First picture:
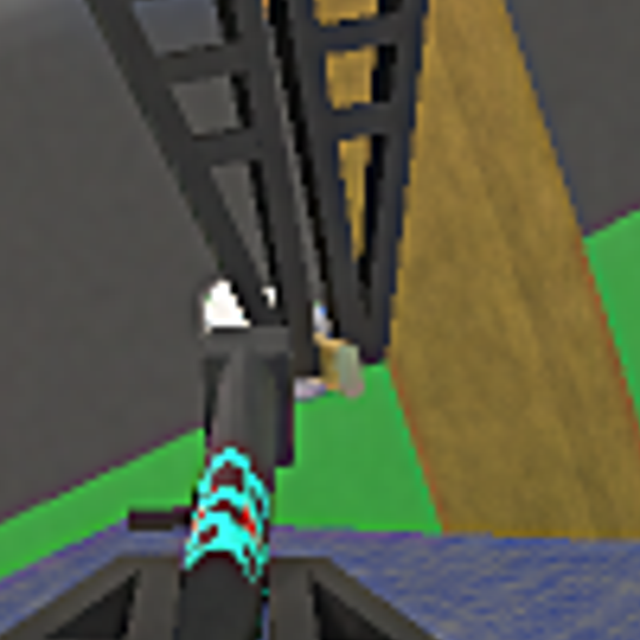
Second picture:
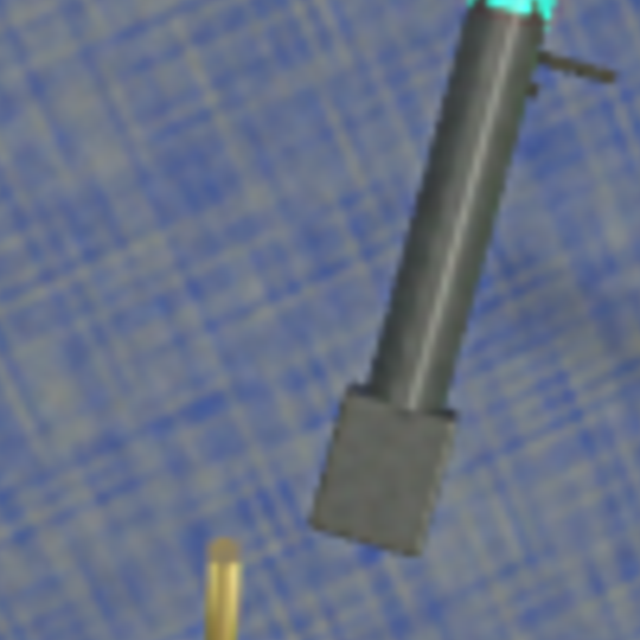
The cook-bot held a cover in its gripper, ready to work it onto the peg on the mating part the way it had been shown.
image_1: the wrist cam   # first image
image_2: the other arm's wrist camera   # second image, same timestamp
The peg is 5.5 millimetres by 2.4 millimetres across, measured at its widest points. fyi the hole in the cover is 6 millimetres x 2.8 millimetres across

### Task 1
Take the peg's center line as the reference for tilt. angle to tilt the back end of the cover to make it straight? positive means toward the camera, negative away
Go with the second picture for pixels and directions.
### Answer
+10.5°
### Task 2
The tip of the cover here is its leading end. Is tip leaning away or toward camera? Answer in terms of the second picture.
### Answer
toward
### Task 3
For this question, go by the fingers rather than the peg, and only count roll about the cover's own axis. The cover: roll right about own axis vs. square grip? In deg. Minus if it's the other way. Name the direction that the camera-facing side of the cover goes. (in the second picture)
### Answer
3.4
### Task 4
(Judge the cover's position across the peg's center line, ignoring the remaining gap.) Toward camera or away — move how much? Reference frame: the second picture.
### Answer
1.1 mm away from the camera.
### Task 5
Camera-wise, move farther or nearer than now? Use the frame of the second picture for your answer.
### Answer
Farther
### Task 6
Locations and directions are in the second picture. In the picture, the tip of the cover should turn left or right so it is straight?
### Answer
right
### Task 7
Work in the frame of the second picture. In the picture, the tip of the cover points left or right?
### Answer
left
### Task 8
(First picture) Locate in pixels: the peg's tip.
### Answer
(349, 371)
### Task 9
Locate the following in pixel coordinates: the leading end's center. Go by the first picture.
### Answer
(252, 380)
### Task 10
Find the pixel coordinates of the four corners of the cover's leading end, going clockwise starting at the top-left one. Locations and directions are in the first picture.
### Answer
(208, 326), (291, 323), (295, 433), (213, 434)
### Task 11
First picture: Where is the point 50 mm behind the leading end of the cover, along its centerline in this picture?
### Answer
(224, 588)
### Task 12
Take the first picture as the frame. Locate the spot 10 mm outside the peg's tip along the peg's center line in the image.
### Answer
(371, 381)
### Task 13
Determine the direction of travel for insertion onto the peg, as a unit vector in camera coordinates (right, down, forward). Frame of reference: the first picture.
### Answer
[-0.10, 0.00, 1.00]
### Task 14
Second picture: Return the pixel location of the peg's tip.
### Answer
(224, 551)
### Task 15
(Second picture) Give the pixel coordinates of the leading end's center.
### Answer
(367, 533)
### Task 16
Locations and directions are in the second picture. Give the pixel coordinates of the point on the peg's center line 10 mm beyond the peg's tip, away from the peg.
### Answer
(227, 419)
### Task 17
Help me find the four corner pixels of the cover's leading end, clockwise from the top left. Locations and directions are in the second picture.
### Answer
(318, 507), (423, 537), (420, 560), (306, 528)
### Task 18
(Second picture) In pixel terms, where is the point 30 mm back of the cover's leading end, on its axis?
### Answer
(478, 124)
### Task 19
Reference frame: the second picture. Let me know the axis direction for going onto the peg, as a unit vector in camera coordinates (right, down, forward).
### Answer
[-0.02, 0.97, 0.24]
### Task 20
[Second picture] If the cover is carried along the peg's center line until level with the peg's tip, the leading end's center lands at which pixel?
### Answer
(365, 562)
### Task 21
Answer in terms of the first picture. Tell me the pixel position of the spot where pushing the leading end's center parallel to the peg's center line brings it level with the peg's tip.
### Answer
(248, 377)
